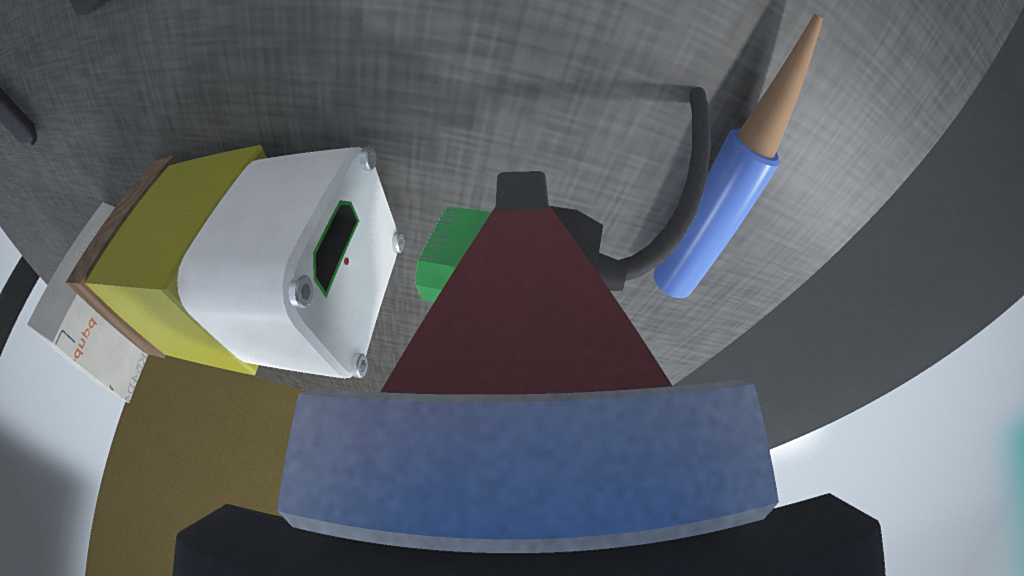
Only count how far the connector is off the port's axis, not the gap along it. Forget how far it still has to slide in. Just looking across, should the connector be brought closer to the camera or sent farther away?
farther away

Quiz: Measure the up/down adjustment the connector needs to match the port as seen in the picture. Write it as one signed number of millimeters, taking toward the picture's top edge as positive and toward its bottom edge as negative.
+1 mm

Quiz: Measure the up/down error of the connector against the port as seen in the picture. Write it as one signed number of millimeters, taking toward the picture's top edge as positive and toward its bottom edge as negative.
-1 mm

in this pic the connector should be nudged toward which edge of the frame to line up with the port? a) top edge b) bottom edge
a

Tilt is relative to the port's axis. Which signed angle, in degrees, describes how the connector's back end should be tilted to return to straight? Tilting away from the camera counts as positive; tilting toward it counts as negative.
+7°

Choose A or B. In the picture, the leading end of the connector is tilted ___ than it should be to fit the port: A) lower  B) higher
B
